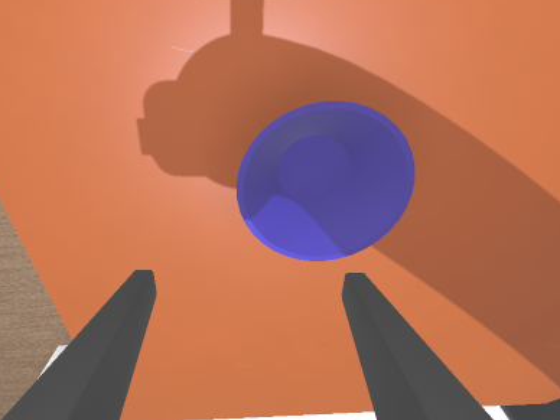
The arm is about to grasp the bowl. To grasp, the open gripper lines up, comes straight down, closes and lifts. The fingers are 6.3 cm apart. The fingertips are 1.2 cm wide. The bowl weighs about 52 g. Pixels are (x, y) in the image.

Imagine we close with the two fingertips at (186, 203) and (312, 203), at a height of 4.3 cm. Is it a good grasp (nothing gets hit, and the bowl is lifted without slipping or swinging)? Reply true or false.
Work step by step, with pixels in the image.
Way in: clear.
Between the pads: nothing. They close 1.1 cm short of it.
Answer: false
